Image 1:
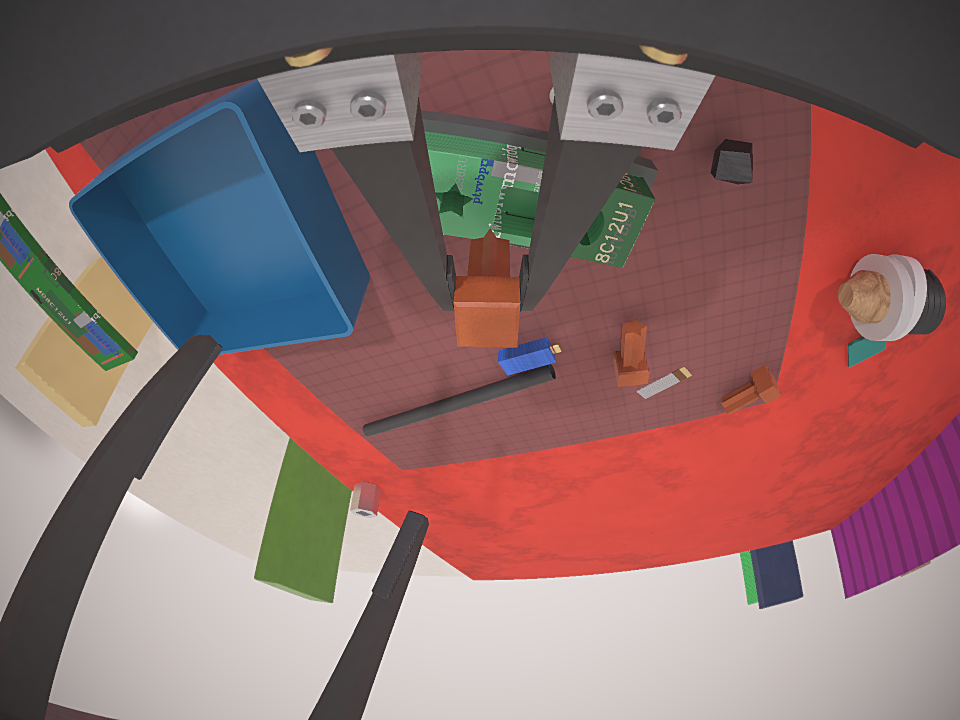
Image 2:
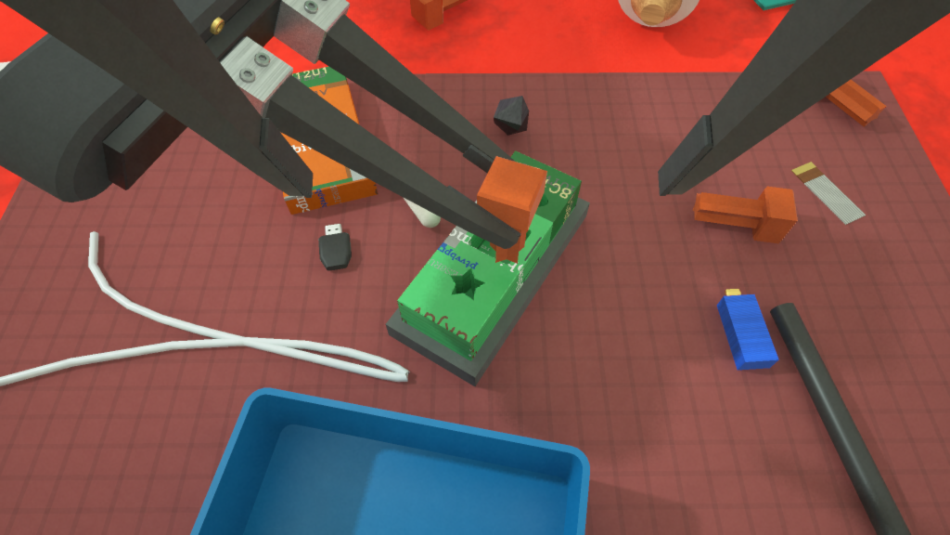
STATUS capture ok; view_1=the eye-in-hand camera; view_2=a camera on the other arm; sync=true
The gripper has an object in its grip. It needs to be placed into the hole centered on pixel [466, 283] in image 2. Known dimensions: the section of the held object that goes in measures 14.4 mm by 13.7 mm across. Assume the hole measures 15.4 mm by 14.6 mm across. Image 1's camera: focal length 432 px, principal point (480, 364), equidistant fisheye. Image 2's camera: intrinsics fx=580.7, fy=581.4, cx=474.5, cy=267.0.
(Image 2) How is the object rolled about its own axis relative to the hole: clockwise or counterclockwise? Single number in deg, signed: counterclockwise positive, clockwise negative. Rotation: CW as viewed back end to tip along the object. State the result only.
11
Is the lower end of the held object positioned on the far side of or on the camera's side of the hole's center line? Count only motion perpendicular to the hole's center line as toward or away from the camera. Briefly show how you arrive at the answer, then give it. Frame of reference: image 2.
Image 2: tip at (506, 250), hole at (466, 283)
Image 1: tip at (490, 244), hole at (452, 201)
Let g be the gap along the axis, d the offset away from image 2's camera, and s the offset to the right in image 2
s ≈ 16.5 mm
In image 2 it looks 12.9 mm out along the axis: 0.5 g + 0.86 d - 0.06 s = 12.9
In image 1 it looks 13.4 mm out along the axis: 0.5 g - 0.46 d + 0.74 s = 13.4
Solving: g = 11.2 mm, d = 9.6 mm
Answer: far side
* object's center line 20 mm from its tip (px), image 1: (488, 278)
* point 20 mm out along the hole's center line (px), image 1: (447, 229)
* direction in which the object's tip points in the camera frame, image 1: [0.04, -0.77, 0.63]
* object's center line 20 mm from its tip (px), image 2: (509, 221)
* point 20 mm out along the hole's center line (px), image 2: (465, 257)
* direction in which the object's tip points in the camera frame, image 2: [0.00, 0.53, 0.85]
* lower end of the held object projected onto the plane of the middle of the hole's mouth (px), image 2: (505, 265)
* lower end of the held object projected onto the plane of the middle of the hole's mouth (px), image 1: (490, 228)
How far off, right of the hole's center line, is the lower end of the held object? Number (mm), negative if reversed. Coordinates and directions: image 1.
15.8
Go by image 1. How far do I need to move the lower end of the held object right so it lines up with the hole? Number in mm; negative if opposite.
-15.8
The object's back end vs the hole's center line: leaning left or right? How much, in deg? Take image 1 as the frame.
0 degrees
